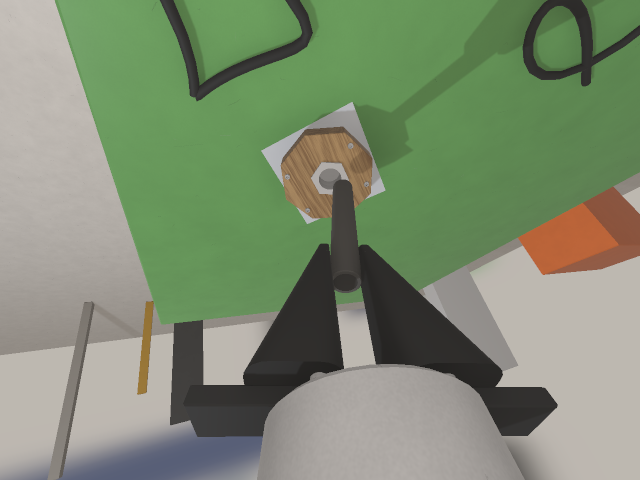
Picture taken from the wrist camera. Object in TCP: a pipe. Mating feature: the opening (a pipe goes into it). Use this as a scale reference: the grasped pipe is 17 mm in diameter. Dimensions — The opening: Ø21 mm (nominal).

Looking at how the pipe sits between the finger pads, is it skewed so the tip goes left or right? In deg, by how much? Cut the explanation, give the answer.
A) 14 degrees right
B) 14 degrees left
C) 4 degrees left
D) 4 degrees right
D

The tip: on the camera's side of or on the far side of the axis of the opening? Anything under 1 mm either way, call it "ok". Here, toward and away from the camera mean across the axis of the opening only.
Far side

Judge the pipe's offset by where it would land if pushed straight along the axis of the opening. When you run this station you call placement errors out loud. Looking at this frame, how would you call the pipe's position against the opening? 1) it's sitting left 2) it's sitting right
2
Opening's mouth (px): [330, 179]
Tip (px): [342, 188]
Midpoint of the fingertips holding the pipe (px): [343, 253]
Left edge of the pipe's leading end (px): [332, 189]
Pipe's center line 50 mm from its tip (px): [343, 218]
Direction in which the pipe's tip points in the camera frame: [0.06, -0.59, 0.80]
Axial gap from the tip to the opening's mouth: 18.5 mm
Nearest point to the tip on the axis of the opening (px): [331, 188]
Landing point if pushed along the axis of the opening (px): [340, 179]
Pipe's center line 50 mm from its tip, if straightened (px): [348, 219]
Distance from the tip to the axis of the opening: 10.0 mm
